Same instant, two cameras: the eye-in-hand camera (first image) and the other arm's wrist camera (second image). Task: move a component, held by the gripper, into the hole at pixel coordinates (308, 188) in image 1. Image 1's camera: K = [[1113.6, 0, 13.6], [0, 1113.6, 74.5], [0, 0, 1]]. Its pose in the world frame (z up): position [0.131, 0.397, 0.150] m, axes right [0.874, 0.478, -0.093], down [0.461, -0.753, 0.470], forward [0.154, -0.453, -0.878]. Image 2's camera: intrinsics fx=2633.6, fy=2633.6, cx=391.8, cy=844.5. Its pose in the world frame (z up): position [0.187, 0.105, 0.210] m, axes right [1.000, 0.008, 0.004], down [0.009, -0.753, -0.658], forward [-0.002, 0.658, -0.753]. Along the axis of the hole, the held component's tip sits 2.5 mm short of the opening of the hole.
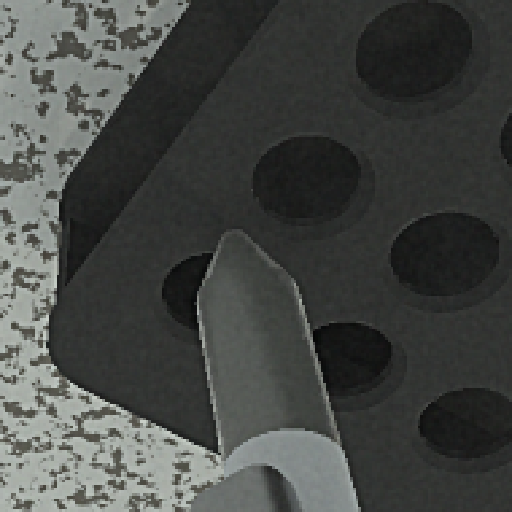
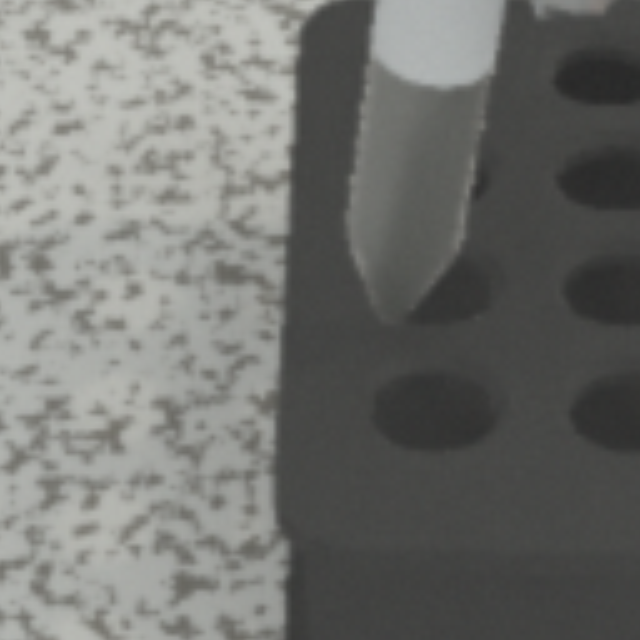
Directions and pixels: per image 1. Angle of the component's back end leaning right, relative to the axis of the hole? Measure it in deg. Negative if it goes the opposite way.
3

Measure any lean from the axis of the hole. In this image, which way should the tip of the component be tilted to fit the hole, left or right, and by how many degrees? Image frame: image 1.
Right, 3 degrees

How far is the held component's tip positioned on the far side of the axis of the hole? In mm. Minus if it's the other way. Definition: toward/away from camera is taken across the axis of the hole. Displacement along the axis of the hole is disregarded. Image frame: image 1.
3.9

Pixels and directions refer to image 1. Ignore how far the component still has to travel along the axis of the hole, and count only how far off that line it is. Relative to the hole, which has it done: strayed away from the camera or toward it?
away

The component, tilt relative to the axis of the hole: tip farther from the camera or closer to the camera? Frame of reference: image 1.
Closer

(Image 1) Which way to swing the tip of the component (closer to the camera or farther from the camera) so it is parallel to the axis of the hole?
Farther
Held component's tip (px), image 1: (233, 237)
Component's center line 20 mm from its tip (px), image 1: (261, 362)
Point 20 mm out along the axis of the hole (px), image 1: (334, 292)
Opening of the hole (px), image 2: (432, 279)
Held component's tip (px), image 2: (390, 315)
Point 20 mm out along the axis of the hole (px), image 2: (435, 121)
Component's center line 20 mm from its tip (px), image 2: (415, 162)
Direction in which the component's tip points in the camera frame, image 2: [-0.12, 0.61, 0.78]
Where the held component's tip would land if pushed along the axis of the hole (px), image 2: (390, 333)
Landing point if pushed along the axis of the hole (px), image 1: (232, 226)

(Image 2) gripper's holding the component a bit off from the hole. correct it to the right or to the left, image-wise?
to the right

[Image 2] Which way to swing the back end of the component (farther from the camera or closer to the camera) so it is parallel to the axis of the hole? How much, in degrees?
3° farther
